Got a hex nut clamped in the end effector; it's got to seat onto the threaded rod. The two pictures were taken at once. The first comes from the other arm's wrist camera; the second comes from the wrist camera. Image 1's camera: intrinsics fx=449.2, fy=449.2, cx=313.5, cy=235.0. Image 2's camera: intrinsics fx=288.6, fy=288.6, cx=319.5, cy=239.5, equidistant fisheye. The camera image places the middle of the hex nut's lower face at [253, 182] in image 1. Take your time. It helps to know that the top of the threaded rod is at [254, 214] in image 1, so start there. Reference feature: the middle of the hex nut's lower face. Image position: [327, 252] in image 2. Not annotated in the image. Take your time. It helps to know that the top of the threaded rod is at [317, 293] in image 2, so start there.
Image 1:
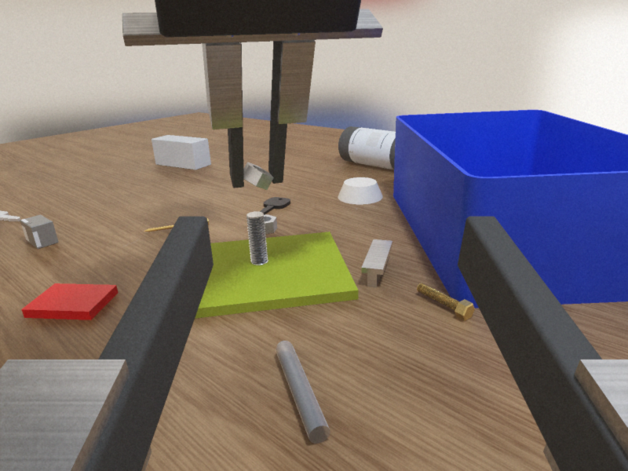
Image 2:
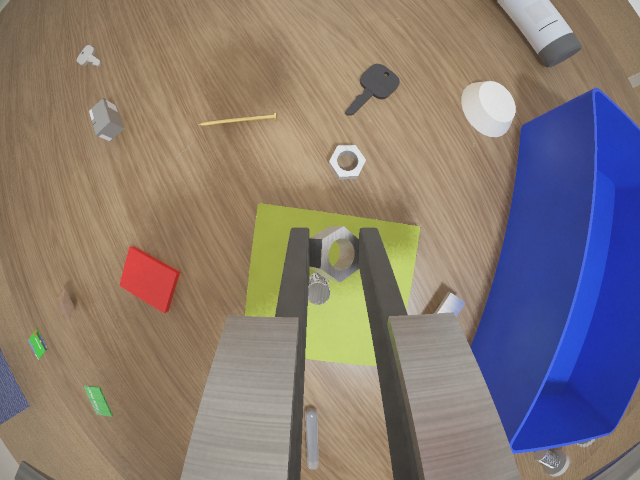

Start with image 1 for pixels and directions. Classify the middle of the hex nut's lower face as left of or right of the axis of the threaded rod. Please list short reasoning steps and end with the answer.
Leading end at [253, 182], threaded rod at [254, 214]
Gap along the axis ≈ 15.8 mm
Pushed straight on, it lands at [255, 203]
Its miss has a component of 1.9 px right
Scale that way ≈ 1.46 px/mm
Offset = 1.9 / 1.46 = 1.3 mm
Final answer: right

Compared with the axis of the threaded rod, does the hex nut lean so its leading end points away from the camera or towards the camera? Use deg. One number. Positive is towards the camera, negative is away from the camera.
5

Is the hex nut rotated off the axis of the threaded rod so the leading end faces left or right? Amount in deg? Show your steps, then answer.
Leading end at [253, 182]
10 mm back along its center line: [260, 169]
If it were straight, that would be at [252, 168]
The difference has a component of 7.8 px right
At about 1.45 px/mm, that's 7.8 / 1.45 = 5.4 mm
Its back end leans asin(5.4 / 10) = 33° that way, so its leading end points left
Final answer: 33° left

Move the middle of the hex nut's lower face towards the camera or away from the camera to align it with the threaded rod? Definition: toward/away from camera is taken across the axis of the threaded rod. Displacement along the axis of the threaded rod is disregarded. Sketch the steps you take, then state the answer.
Image 1: leading end at [253, 182], threaded rod at [254, 214]
Image 2: leading end at [327, 252], threaded rod at [317, 293]
Let g be the gap along the axis, d the offset away from image 1's camera, and s the offset to the right in image 1
s ≈ 1.3 mm
In image 1 it looks 22.2 mm out along the axis: 0.94 g + 0.35 d = 22.2
In image 2 it looks -17.4 mm out along the axis: 0.22 g - 0.97 d + 0.08 s = -17.4
Solving: g = 15.6 mm, d = 21.6 mm
Final answer: towards
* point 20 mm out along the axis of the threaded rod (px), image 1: [252, 185]
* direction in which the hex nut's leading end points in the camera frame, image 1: [-0.49, 0.85, 0.20]
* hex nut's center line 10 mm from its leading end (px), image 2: [341, 254]
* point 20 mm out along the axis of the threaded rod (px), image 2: [317, 304]
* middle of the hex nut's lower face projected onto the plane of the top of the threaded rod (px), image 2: [326, 250]
